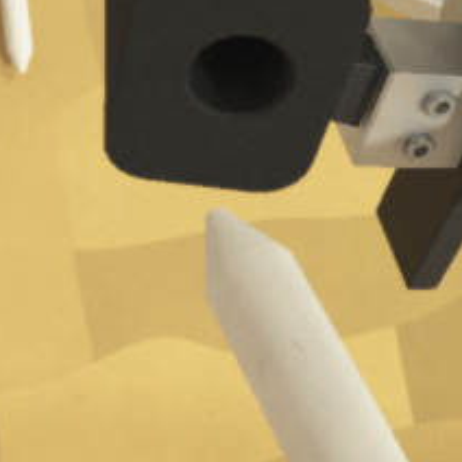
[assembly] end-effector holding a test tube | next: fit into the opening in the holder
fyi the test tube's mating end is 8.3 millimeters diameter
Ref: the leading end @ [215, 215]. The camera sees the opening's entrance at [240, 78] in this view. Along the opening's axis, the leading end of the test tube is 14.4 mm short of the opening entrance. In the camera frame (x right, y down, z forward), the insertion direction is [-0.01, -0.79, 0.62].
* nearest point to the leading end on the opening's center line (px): [253, 187]

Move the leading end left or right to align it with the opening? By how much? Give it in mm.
3.5 mm right

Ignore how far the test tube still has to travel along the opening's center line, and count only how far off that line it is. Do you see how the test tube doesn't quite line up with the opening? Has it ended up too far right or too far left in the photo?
It's ended up too far left.

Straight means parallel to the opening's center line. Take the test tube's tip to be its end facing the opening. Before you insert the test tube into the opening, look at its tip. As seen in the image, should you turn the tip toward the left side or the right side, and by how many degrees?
The right side, 19 degrees

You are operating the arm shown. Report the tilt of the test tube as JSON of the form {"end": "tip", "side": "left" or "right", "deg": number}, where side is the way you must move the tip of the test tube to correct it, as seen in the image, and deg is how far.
{"end": "tip", "side": "right", "deg": 19}
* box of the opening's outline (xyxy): [189, 38, 290, 116]
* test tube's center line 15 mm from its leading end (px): [287, 349]

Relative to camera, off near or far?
Far
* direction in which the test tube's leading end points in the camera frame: [-0.35, -0.77, 0.53]

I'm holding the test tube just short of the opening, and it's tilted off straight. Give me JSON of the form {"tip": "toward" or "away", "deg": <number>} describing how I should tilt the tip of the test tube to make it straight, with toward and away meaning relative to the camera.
{"tip": "away", "deg": 6}

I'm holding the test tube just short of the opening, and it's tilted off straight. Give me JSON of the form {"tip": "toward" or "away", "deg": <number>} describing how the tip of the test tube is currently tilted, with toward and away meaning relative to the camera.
{"tip": "toward", "deg": 6}
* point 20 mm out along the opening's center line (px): [258, 235]
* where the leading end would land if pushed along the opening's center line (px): [205, 106]
